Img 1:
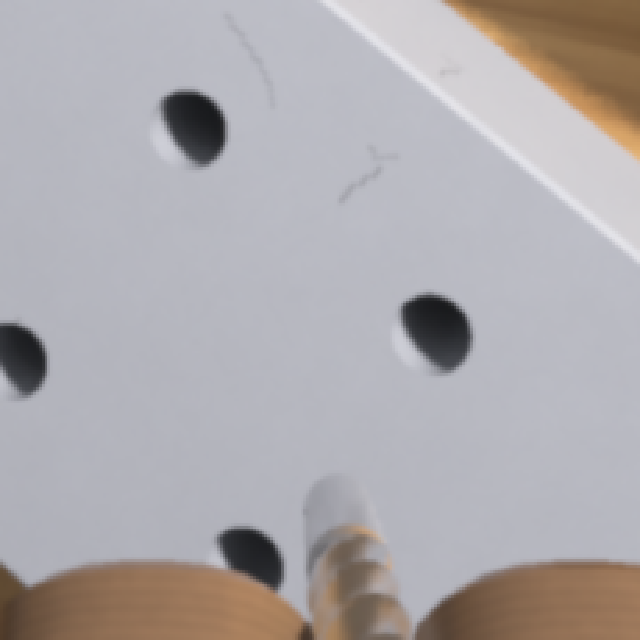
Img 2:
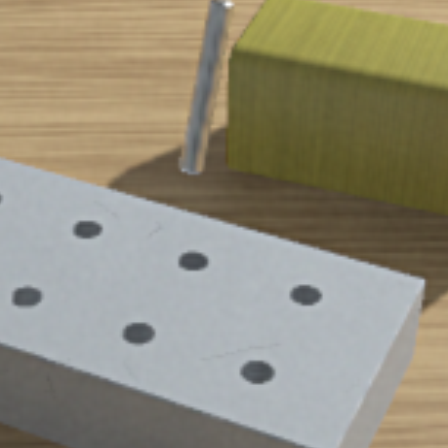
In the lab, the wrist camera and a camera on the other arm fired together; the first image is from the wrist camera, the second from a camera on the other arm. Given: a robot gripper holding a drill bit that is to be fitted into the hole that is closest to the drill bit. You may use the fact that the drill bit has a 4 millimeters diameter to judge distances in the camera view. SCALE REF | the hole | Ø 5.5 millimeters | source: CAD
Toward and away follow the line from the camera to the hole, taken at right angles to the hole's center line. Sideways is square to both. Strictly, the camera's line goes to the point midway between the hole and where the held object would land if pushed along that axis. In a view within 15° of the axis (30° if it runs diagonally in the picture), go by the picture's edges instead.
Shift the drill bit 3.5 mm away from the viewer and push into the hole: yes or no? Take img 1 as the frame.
No. That move goes the wrong way. Tilt the drill bit's back end 4° to the left and 21° away from the viewer, pivoting on its leading end. Shift the drill bit 3.5 mm toward the viewer. Then slide it straight in.
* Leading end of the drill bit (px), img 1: [338, 509]
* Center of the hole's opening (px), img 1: [431, 334]
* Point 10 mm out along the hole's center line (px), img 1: [402, 385]
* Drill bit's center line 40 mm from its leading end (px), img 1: [355, 606]
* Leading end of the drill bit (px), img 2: [190, 170]
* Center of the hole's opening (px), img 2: [193, 261]
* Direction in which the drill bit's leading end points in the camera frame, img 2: [-0.18, 0.94, 0.30]
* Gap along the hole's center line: 22.0 mm
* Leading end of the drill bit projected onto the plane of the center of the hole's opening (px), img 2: [189, 273]
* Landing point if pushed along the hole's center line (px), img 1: [410, 380]
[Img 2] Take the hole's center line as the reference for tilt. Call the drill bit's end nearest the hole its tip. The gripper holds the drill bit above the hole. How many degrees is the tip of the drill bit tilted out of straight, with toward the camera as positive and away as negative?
+20°
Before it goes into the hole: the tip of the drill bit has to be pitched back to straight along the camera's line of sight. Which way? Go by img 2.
Away from the lens
